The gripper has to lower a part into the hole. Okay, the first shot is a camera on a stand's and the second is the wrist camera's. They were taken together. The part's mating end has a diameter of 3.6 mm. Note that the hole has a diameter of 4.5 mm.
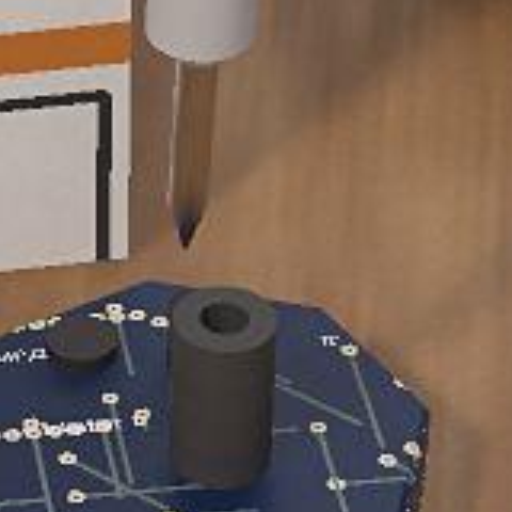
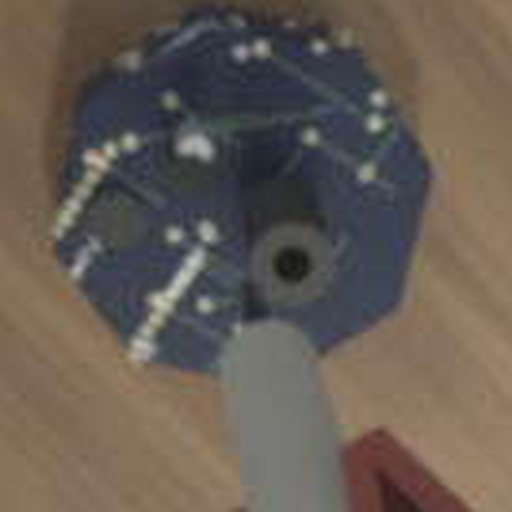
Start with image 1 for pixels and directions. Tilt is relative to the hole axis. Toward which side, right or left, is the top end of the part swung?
right
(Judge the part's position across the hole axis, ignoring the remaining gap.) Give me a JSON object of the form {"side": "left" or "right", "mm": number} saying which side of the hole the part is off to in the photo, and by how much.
{"side": "left", "mm": 4}
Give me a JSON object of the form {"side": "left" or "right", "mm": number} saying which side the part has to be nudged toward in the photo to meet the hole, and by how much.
{"side": "right", "mm": 4}
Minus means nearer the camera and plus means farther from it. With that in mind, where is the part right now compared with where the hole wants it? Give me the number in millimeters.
+4 mm
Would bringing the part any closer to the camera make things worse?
No
